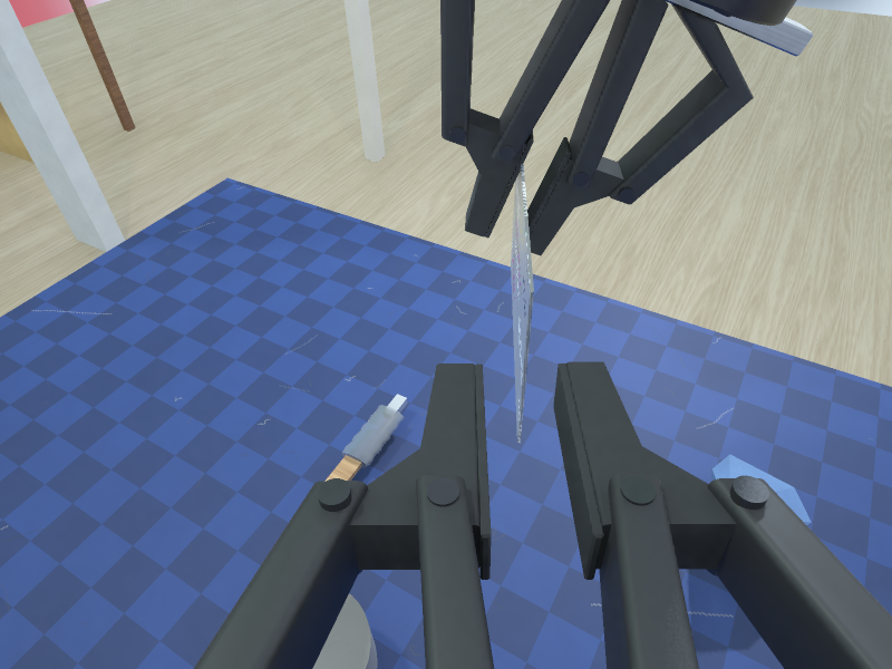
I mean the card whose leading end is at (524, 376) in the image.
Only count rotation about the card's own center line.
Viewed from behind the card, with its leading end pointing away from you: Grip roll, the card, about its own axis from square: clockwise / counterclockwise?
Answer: clockwise
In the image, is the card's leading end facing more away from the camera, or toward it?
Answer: toward
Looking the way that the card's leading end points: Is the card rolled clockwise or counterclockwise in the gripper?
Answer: clockwise
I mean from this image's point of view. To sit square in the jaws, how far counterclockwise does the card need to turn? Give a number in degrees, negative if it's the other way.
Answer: -20.3
